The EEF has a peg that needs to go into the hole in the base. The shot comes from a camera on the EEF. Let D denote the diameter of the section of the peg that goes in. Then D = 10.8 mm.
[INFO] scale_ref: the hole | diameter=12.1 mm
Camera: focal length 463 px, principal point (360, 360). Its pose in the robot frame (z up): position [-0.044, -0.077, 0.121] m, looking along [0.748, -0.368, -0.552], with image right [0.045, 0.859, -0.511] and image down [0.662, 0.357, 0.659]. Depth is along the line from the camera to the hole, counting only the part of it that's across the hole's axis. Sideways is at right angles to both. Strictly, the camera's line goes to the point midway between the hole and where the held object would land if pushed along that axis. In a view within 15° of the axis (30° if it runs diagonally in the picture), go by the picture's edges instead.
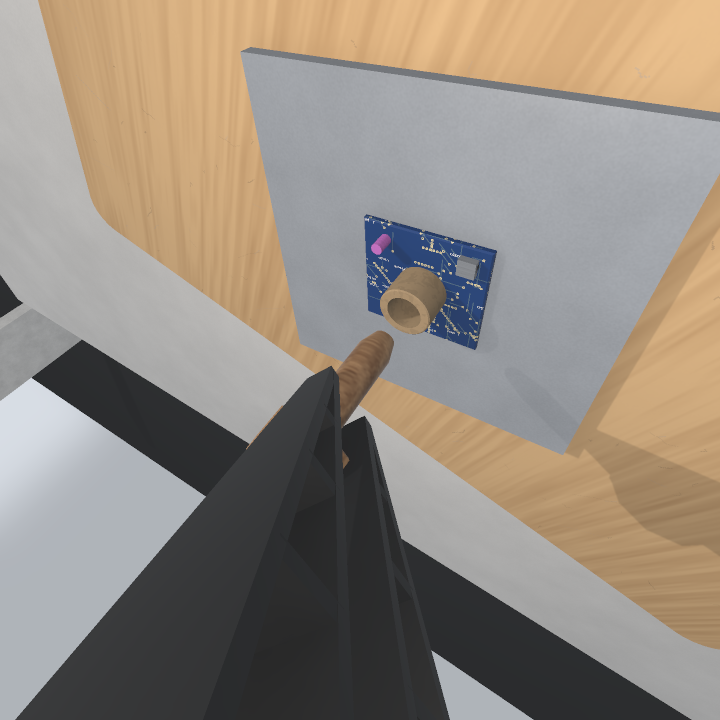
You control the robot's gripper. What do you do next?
It's lined up and straight, so push it straight in.

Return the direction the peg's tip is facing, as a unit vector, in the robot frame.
[0.00, 0.00, -1.00]

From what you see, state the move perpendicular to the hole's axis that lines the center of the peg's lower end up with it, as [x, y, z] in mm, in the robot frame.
[0.0, 0.0, 0.0]

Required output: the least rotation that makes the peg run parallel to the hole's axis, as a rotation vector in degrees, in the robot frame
[0, 0, 0]
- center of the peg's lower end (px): (383, 339)
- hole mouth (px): (403, 313)
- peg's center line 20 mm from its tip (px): (349, 384)
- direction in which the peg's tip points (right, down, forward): [0.51, -0.66, 0.55]
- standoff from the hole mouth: 13.4 mm
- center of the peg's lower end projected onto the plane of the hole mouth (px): (403, 313)
